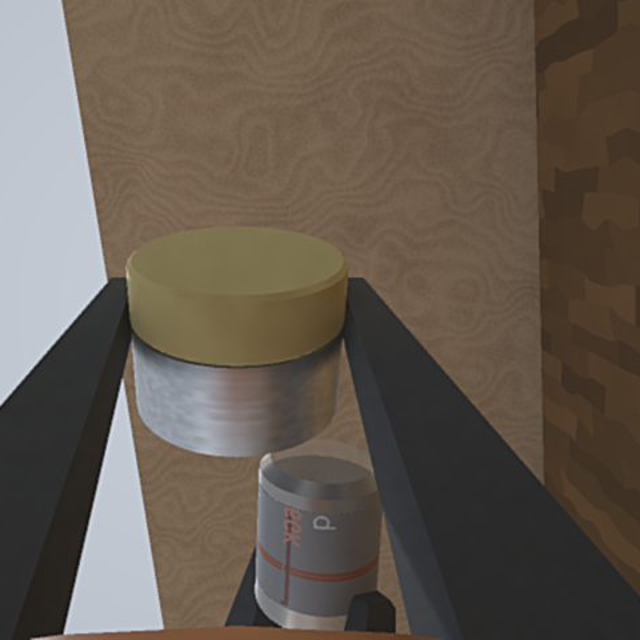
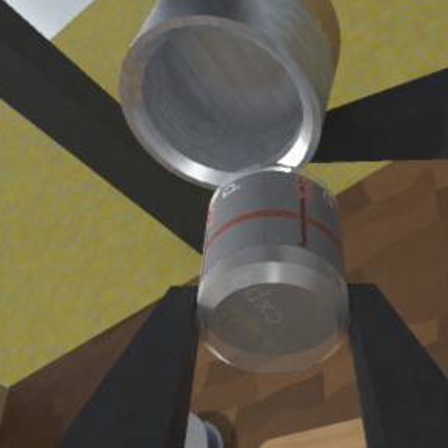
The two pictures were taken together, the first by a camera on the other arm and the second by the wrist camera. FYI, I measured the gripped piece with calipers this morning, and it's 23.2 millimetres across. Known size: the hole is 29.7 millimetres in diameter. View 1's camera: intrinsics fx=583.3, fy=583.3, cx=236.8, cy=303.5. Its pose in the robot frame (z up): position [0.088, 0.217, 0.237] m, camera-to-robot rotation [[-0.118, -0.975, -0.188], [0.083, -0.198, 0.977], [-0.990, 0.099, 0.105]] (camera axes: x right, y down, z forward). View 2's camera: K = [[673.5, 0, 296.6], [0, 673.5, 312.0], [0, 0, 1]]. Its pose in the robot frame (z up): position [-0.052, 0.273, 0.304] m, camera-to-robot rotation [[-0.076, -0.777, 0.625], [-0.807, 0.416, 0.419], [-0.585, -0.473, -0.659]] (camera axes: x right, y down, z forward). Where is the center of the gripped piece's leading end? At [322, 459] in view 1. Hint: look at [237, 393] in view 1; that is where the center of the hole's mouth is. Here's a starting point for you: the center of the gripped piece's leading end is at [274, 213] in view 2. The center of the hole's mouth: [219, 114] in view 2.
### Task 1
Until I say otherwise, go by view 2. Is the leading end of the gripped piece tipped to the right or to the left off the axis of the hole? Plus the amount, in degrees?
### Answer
8° left
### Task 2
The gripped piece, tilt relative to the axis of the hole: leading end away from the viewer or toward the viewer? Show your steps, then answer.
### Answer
Leading end at [274, 213]
20 mm back along its center line: [273, 287]
If it were straight, that would be at [250, 298]
The difference has a component of 15.3 px toward the viewer
At about 3.92 px/mm, that's 15.3 / 3.92 = 3.9 mm
Its tail end leans asin(3.9 / 20) = 11° that way, so its leading end points away from the viewer
=> away
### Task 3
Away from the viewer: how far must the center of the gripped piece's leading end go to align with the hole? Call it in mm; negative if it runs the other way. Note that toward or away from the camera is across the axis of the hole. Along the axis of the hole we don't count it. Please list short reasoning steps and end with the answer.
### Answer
View 2: leading end at [274, 213], hole at [219, 114]
View 1: leading end at [322, 459], hole at [237, 393]
Let g be the gap along the axis, d the offset away from view 2's camera, and s the offset to the right in view 2
s ≈ 14.8 mm
In view 2 it looks 11.7 mm out along the axis: 0.63 g + 0.78 d - 0.07 s = 11.7
In view 1 it looks 12.0 mm out along the axis: 0.85 g - 0.4 d + 0.34 s = 12.0
Solving: g = 11.5 mm, d = 7.0 mm
=> -7.0
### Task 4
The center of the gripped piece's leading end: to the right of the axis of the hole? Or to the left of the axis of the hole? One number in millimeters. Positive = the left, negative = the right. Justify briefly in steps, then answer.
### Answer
Leading end at [274, 213], hole at [219, 114]
Gap along the axis ≈ 11.6 mm
Pushed straight in, it lands at [285, 171]
Its miss has a component of 80.9 px to the right
Scale that way ≈ 5.49 px/mm
Offset = 80.9 / 5.49 = 14.7 mm
=> -14.7
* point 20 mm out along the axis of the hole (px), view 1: [237, 480]
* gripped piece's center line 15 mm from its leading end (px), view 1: [318, 532]
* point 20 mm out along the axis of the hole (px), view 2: [189, 189]
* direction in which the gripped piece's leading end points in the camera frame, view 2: [-0.02, -0.69, 0.73]
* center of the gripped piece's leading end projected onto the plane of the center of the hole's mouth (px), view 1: [325, 406]
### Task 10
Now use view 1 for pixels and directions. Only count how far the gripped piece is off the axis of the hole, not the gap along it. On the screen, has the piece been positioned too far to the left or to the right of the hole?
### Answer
It has been positioned too far to the right.
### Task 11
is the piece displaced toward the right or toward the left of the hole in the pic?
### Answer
toward the right
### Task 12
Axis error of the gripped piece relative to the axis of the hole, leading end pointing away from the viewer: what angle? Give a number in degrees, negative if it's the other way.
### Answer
+14
